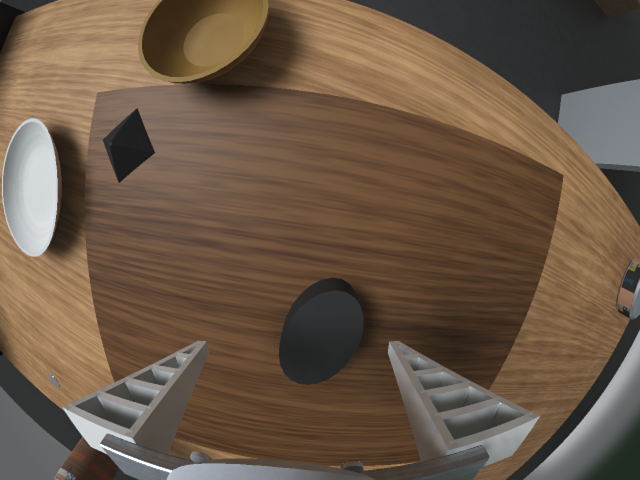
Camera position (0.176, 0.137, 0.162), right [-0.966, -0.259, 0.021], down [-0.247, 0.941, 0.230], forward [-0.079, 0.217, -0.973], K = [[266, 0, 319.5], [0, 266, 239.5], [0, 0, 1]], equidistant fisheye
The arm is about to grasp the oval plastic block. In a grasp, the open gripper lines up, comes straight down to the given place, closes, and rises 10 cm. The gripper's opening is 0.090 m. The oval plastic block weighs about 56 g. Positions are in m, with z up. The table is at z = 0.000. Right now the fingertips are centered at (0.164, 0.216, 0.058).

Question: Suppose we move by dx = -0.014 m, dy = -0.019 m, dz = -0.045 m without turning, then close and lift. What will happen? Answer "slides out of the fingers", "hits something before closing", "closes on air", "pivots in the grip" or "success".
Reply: slides out of the fingers
